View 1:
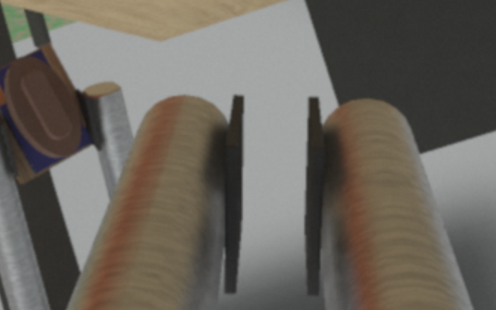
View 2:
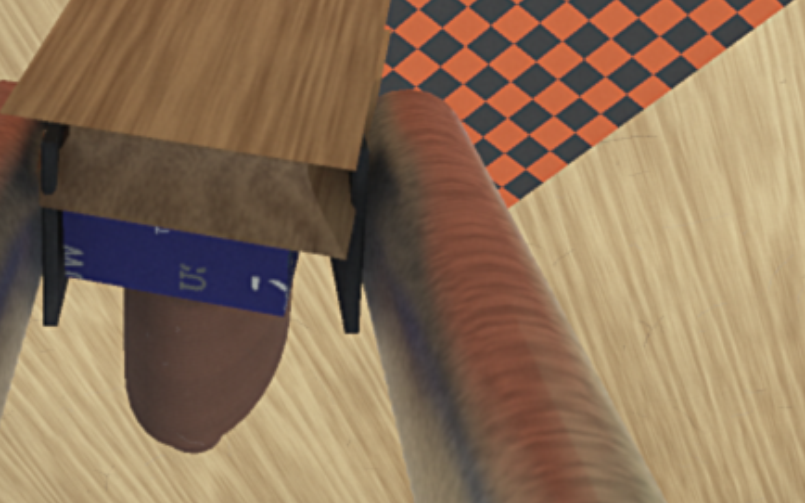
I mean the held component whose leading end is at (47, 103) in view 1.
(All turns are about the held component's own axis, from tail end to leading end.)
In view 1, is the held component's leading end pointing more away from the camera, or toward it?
Toward
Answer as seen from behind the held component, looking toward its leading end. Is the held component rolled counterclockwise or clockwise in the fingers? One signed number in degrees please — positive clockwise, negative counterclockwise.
12
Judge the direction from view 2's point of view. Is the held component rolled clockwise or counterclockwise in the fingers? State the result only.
Clockwise
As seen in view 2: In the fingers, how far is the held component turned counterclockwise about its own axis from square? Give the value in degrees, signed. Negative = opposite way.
-12
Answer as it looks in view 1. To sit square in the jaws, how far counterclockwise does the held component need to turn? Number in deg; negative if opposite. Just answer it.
-12
